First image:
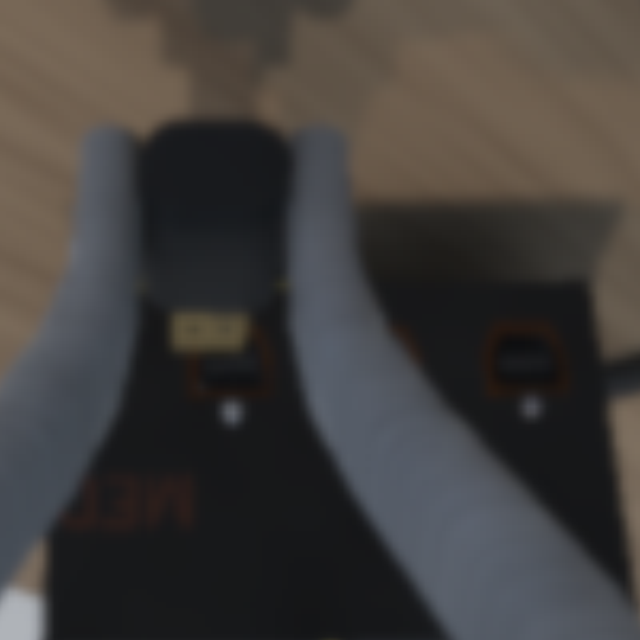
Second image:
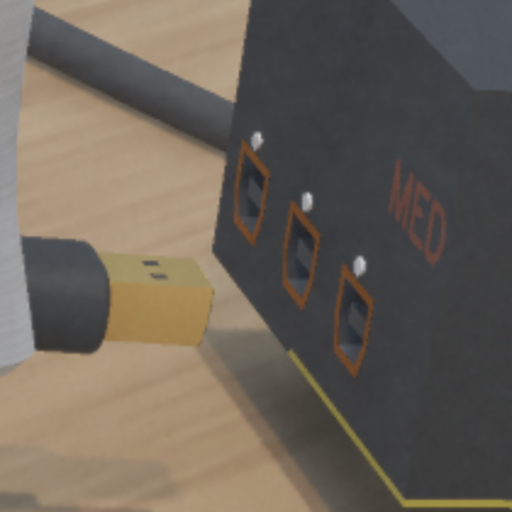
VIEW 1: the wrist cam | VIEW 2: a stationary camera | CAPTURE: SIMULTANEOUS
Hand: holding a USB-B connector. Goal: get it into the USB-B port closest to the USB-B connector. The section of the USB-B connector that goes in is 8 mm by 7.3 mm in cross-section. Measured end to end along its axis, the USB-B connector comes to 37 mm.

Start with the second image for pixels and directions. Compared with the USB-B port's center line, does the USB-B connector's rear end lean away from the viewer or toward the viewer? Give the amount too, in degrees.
Away, 1°

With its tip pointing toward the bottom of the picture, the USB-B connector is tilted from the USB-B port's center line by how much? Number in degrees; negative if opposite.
3

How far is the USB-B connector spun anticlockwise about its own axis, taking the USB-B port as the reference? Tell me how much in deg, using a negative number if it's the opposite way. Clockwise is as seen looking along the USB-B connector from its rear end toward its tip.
-1

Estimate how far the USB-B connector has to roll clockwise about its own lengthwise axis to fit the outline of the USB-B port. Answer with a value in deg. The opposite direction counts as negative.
-1

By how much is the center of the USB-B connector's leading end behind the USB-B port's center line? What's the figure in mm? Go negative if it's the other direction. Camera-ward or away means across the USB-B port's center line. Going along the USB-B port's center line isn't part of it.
-4

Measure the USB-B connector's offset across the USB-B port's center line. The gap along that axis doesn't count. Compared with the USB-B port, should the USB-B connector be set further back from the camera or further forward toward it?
Further back

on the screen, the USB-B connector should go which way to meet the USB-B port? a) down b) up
a

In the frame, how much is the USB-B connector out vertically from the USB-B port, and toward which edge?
2 mm, toward the top edge
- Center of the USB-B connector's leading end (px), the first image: [208, 319]
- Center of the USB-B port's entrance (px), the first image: [230, 362]
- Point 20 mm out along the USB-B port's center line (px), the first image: [231, 291]
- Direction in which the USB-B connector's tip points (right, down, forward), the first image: [-0.03, 0.48, 0.88]
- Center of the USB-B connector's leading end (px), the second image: [199, 305]
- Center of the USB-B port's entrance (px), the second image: [351, 323]
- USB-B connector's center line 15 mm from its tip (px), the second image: [64, 295]
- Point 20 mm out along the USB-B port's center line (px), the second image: [176, 319]
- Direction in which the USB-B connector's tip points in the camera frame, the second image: [0.96, 0.07, 0.25]
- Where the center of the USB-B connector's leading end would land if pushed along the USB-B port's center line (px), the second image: [363, 308]
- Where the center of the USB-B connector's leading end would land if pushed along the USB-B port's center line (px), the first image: [209, 383]

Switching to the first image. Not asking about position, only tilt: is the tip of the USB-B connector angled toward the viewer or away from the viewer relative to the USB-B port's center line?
Away

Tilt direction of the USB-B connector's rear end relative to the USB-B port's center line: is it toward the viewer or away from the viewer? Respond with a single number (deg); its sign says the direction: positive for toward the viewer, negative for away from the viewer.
2
